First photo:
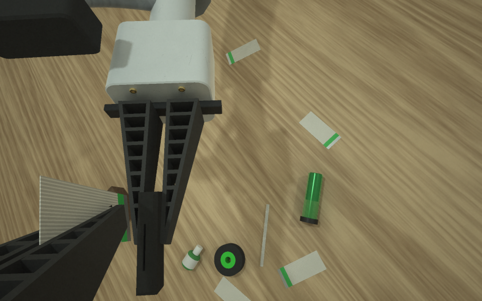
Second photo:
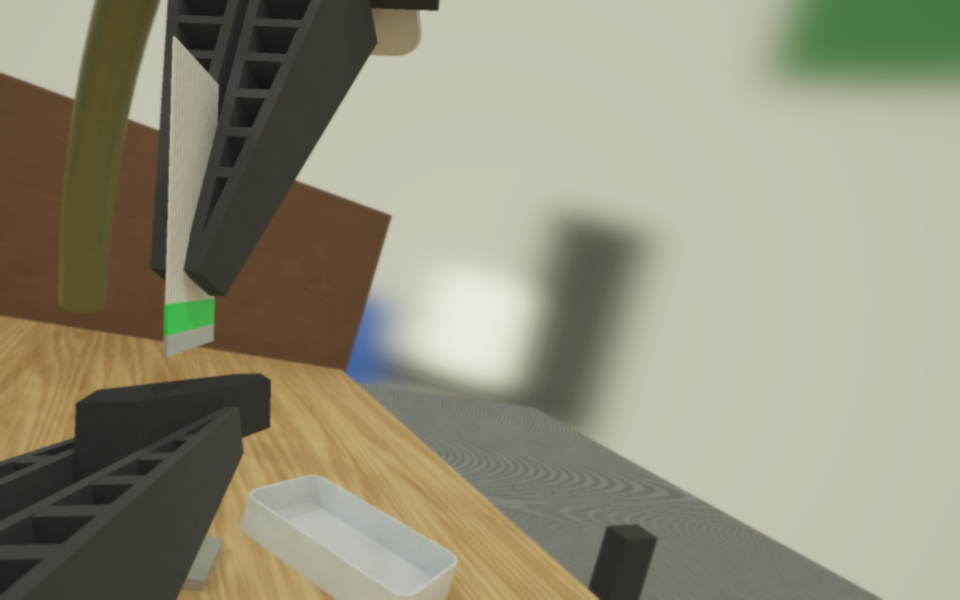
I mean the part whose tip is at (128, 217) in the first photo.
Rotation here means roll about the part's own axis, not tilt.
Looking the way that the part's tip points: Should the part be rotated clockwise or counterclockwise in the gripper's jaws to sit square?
clockwise
